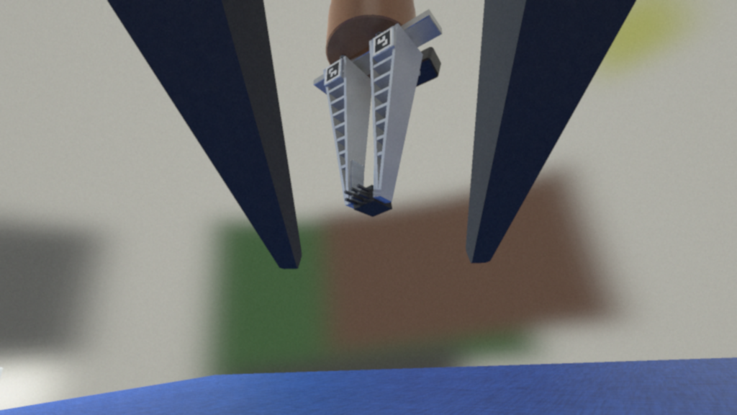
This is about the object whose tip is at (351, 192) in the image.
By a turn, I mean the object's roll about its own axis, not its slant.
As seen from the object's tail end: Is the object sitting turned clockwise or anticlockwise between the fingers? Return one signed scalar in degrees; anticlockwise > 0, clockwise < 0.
-9
